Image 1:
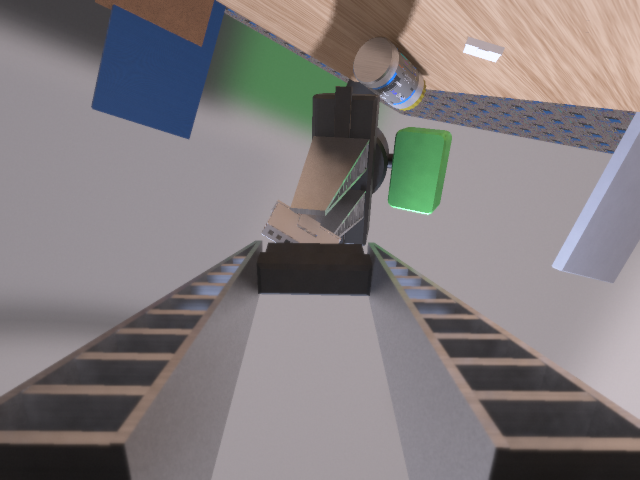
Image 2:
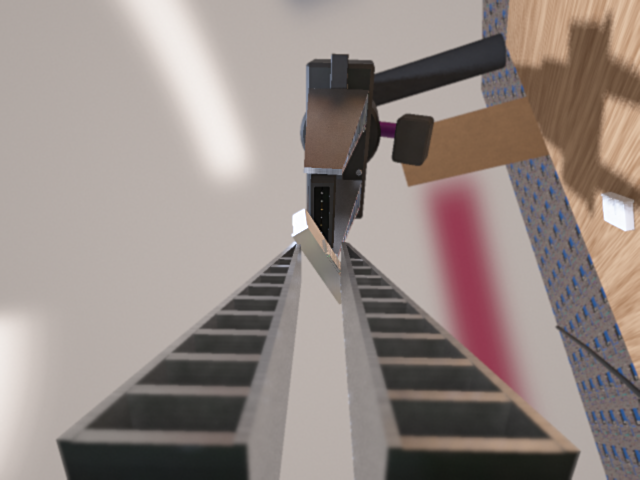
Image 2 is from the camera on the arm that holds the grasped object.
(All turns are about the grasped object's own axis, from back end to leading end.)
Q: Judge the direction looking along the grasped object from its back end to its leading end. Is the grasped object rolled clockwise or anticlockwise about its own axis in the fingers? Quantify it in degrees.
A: Anticlockwise, 31°
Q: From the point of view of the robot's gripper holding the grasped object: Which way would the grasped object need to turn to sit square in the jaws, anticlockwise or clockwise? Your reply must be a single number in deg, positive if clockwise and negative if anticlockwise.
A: 31
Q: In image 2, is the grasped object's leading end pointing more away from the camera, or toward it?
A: Away
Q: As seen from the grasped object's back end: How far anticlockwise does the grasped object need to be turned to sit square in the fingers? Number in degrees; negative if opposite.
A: -31
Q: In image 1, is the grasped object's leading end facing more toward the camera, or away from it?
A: Toward
